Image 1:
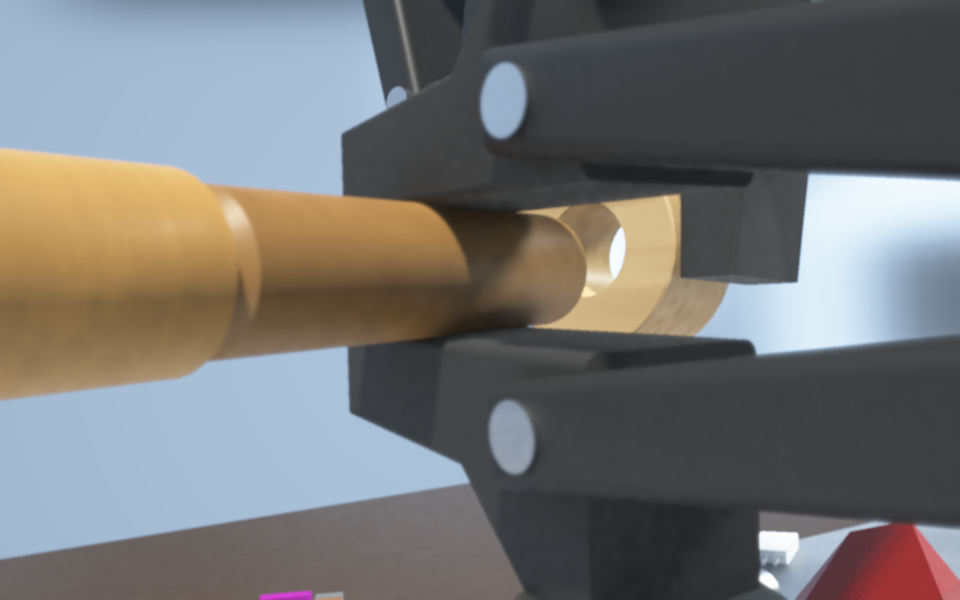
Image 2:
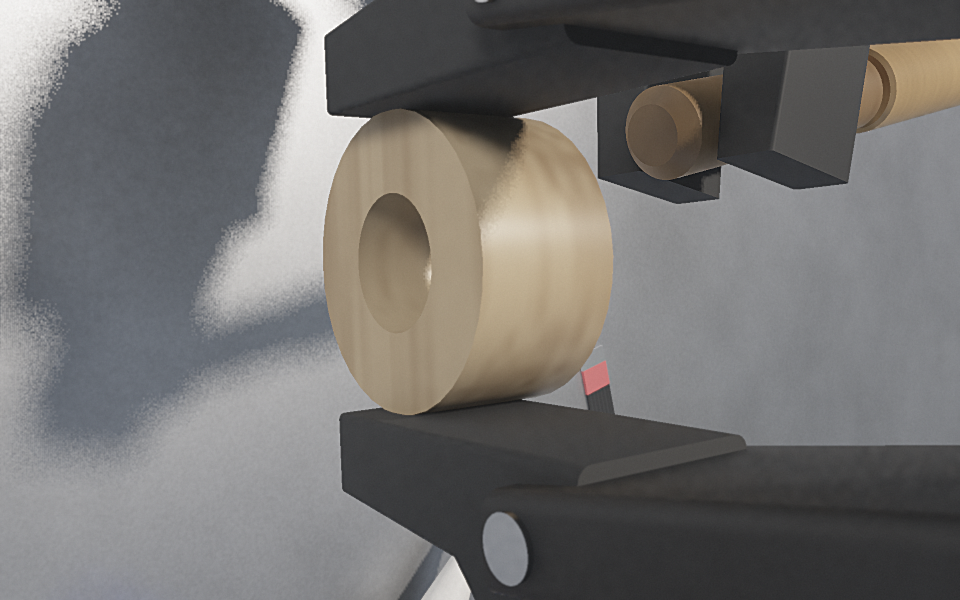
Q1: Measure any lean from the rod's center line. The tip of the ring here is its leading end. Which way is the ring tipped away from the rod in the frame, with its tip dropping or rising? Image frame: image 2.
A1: dropping
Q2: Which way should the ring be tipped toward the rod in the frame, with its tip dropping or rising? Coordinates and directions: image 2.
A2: rising
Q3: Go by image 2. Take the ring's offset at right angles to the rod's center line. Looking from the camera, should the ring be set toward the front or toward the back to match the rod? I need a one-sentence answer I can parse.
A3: It should be set toward the back.
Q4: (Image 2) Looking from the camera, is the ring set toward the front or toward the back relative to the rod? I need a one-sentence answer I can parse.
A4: It is set toward the front.
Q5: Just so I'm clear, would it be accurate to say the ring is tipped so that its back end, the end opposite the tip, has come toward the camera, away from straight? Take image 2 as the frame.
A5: No
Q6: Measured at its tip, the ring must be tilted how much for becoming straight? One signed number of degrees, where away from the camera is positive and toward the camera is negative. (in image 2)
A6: +3°
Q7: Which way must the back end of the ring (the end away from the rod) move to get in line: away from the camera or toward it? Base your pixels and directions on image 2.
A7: Toward it
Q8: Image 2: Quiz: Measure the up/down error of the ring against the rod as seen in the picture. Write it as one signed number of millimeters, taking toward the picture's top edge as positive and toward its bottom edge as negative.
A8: -9 mm
